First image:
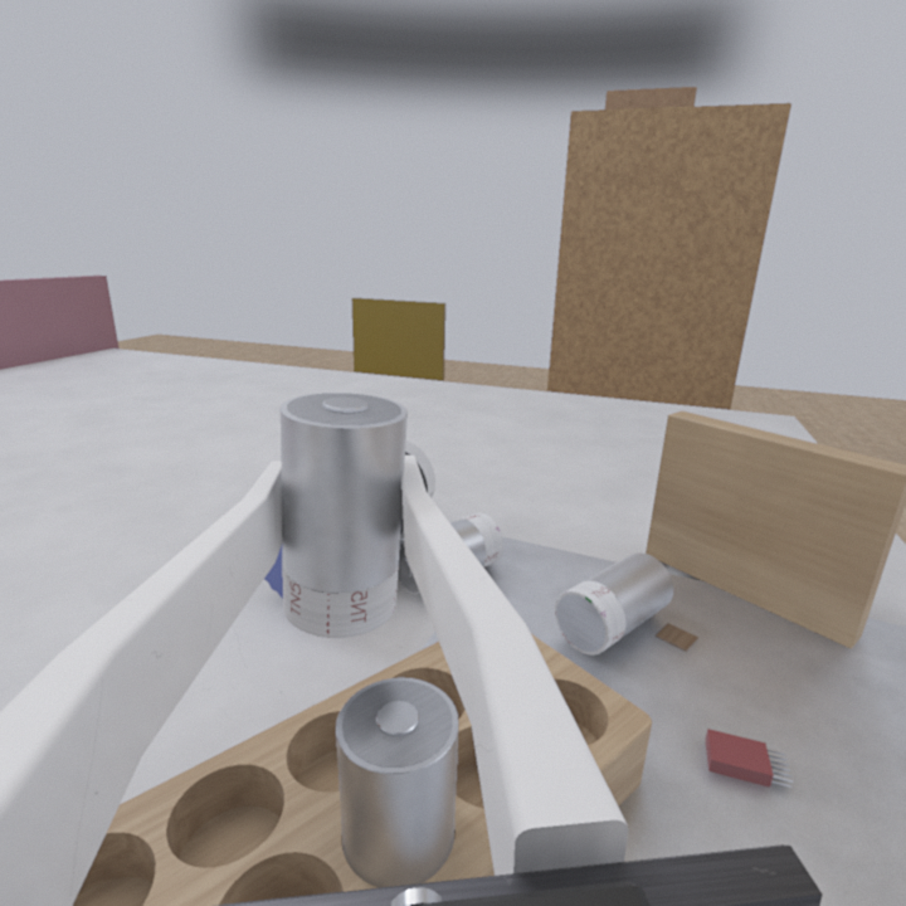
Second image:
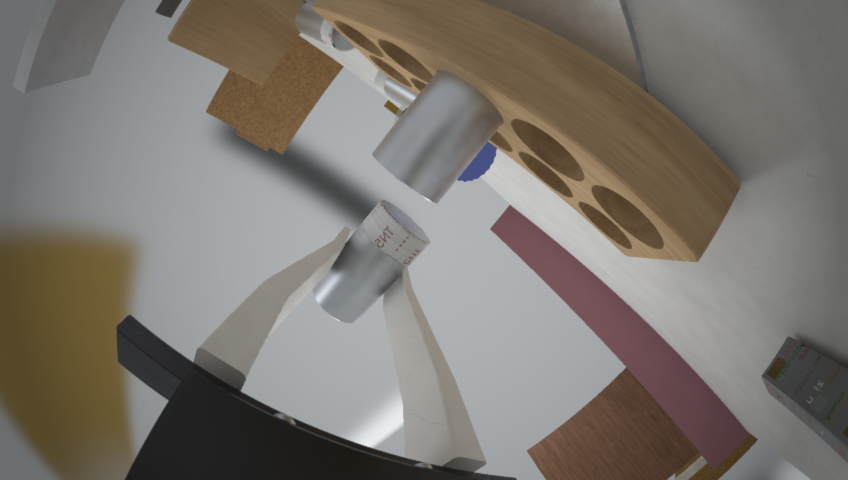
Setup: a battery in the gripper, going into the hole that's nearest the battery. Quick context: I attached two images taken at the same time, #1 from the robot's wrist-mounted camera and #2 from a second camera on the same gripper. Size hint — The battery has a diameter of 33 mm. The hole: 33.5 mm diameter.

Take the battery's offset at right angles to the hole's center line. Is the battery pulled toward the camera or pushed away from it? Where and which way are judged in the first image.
pulled
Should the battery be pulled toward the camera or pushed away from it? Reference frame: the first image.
pushed
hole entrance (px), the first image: (336, 748)
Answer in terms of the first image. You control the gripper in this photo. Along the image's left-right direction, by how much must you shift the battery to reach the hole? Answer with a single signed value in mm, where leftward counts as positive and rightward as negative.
+3.6 mm
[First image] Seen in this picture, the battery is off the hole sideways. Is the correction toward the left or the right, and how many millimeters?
Toward the left, 3.6 mm
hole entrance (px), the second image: (486, 130)
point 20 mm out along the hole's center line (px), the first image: (334, 702)
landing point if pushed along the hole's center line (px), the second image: (482, 125)
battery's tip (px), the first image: (340, 603)
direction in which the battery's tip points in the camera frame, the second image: [0.66, -0.72, -0.20]
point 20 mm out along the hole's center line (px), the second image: (462, 160)
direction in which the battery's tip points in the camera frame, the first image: [-0.09, 0.94, 0.34]
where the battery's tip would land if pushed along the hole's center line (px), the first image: (348, 757)
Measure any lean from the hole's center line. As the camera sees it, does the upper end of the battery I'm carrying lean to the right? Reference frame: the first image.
Yes
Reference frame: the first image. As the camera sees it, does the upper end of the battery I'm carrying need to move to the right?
No
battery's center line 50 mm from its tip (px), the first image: (344, 446)
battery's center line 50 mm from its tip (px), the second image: (347, 288)
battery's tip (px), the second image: (406, 220)
